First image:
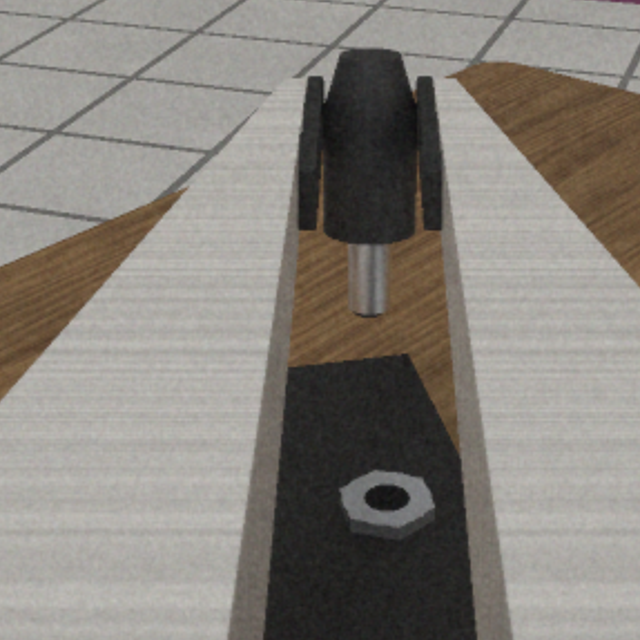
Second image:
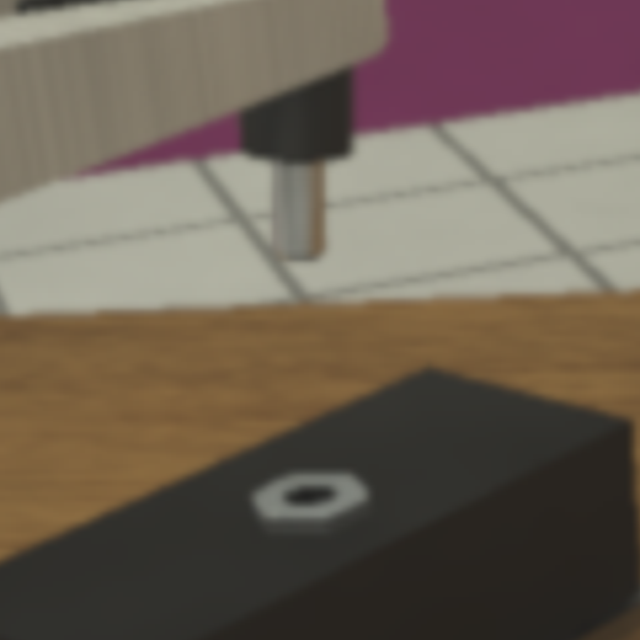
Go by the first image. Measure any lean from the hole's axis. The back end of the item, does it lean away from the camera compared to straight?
Yes
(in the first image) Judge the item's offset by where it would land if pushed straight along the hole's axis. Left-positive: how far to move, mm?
-2.4 mm
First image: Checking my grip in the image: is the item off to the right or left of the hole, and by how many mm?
Left, 2.4 mm
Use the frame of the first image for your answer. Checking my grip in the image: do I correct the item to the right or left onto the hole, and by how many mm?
Right, 2.4 mm
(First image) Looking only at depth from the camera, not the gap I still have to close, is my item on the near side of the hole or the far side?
It's on the far side.
